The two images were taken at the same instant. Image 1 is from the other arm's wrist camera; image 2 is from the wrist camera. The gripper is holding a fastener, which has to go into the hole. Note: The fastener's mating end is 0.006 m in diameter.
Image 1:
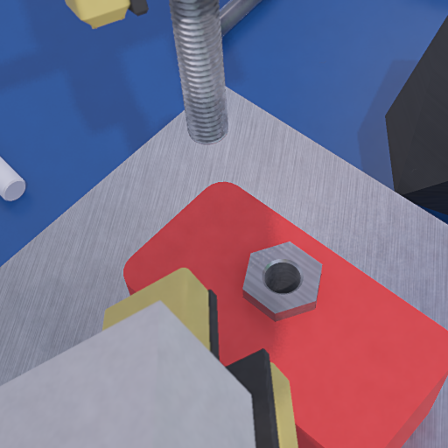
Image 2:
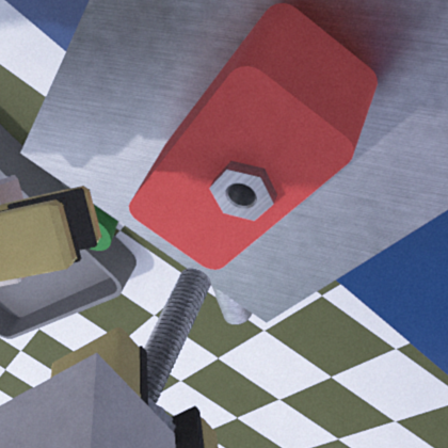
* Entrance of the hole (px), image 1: (282, 276)
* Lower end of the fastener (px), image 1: (208, 129)
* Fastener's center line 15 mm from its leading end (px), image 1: (199, 51)
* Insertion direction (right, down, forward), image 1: [0.08, 0.52, 0.85]
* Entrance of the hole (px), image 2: (241, 196)
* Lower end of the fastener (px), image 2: (195, 278)
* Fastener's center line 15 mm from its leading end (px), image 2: (165, 342)
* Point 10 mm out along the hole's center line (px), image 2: (227, 225)
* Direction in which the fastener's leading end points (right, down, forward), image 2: [0.39, -0.75, 0.53]
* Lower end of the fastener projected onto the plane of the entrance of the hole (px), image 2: (253, 157)
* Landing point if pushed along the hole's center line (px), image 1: (222, 258)
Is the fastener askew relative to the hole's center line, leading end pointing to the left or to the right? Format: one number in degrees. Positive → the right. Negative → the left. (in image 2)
0
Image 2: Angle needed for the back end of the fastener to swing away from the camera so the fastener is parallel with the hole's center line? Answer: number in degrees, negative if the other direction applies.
0
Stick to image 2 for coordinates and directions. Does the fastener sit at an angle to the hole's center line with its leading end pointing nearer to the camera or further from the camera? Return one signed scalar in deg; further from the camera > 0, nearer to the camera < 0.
0
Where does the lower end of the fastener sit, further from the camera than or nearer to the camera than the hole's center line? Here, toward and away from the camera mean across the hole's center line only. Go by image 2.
Nearer
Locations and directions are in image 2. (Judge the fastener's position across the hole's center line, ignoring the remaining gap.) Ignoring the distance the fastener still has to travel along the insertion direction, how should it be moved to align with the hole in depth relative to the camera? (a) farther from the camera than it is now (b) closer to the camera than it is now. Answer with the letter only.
a
